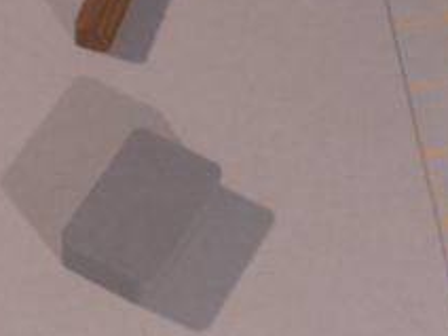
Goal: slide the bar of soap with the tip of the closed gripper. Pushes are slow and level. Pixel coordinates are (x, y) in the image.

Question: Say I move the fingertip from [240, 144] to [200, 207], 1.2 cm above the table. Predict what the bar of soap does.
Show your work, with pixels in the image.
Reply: In the image, it goes mostly down.
The center of mass is at [141, 215].
The push's line passes right of the center of mass.
Pushing down, right of the center of mass, turns it clockwise.
Answer: It slides, and turns clockwise by about 20° (seen from above).
